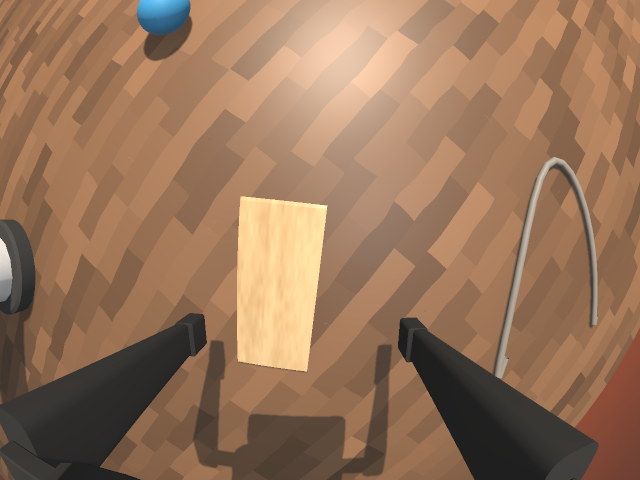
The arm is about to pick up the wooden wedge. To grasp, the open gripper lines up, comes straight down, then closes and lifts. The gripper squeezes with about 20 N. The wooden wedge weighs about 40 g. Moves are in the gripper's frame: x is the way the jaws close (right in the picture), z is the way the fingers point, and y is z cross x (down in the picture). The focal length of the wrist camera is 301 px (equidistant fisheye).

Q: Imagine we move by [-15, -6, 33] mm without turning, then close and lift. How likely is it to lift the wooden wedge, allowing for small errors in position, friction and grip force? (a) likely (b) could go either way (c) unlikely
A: b

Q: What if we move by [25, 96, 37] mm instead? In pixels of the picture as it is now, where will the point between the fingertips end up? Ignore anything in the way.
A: [340, 435]

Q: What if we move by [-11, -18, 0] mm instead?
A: [277, 297]
